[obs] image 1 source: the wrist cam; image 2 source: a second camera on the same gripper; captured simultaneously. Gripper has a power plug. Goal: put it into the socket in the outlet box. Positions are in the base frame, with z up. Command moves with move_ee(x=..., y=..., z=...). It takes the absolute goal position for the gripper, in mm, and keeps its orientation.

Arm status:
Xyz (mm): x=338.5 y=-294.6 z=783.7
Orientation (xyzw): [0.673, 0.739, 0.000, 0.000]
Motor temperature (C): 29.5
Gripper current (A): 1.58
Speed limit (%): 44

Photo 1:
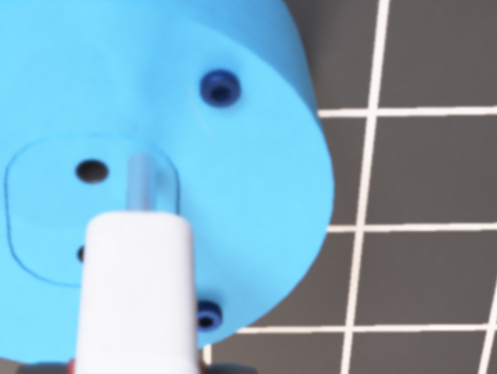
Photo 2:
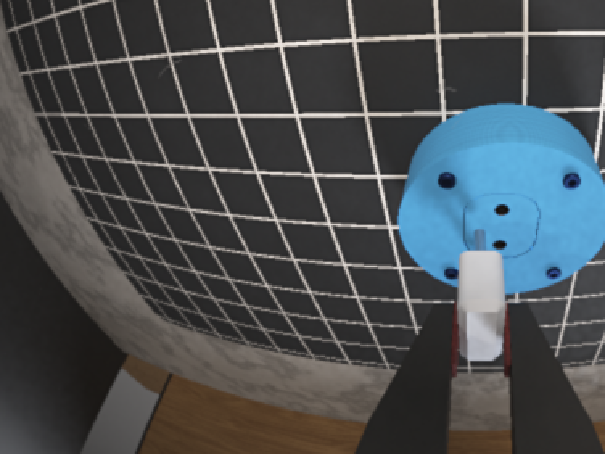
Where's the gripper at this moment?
x=338.5 y=-294.6 z=783.7

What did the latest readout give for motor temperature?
29.5 C

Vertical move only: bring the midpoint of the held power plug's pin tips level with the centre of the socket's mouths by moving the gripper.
move_ee(x=338.5, y=-294.6, z=779.3)
